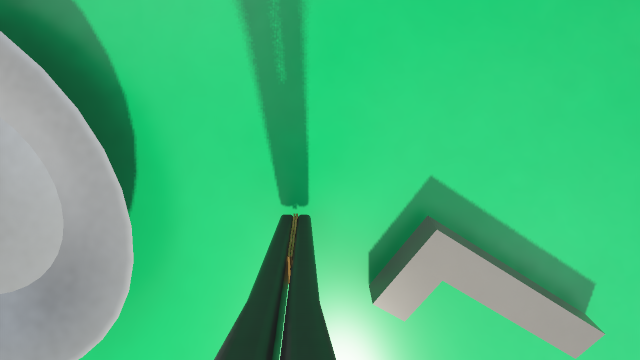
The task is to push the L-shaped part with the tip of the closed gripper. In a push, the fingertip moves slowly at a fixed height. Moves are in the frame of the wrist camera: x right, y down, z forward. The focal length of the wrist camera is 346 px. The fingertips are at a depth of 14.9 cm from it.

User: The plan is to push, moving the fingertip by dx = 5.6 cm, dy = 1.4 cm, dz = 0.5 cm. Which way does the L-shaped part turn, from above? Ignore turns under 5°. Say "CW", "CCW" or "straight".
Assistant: straight

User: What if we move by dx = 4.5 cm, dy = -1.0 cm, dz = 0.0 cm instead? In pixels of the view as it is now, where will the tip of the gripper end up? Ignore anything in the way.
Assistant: (400, 201)
